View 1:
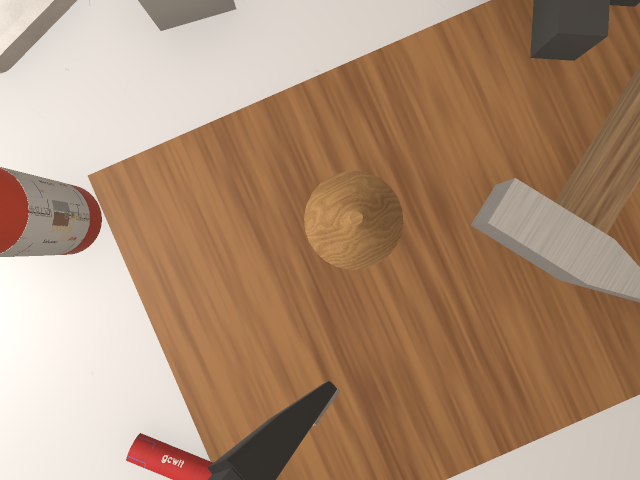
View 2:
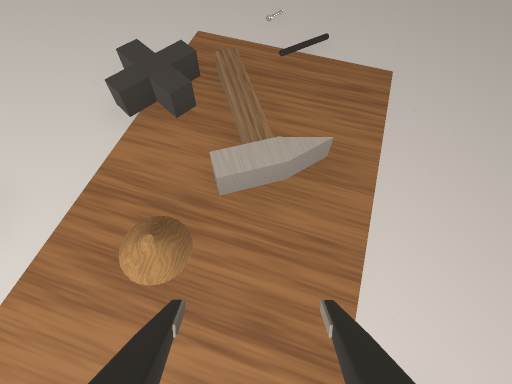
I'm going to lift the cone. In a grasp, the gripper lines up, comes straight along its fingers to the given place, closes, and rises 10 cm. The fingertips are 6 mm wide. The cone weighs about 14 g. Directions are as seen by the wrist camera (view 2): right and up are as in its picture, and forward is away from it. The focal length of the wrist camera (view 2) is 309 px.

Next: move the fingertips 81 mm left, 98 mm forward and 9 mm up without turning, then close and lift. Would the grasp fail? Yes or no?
Yes
